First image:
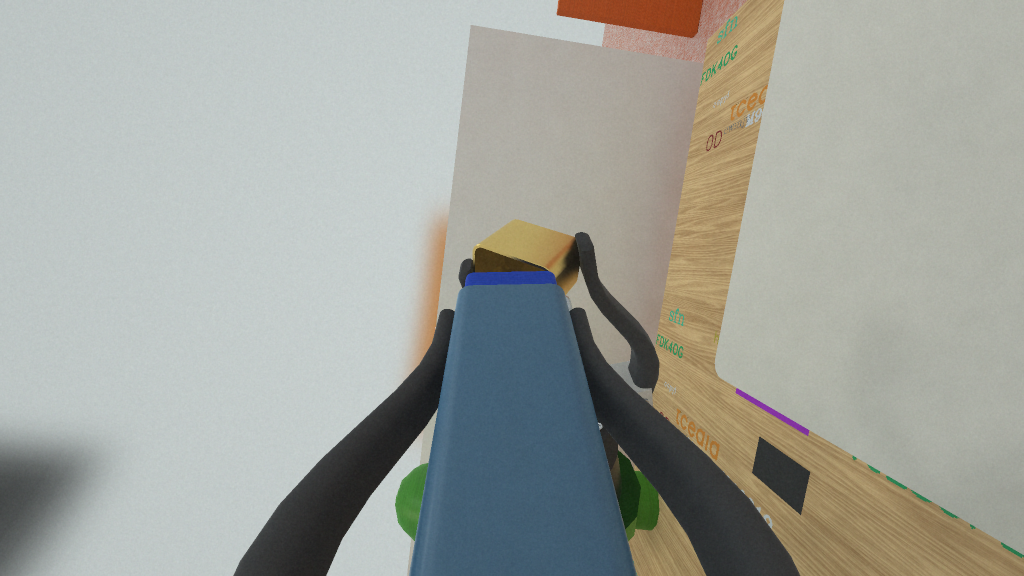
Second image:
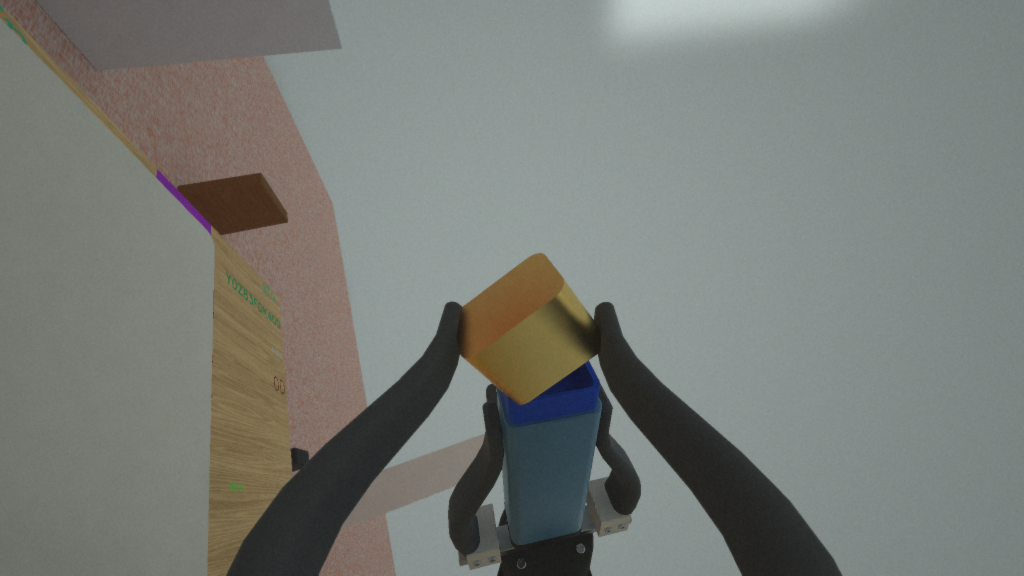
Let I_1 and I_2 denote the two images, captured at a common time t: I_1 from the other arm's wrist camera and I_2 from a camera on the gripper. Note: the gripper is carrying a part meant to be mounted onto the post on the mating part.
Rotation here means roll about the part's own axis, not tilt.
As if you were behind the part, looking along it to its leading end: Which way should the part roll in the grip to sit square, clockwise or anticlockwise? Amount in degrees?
20° clockwise

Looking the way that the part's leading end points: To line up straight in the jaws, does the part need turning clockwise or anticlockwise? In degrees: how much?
20° clockwise
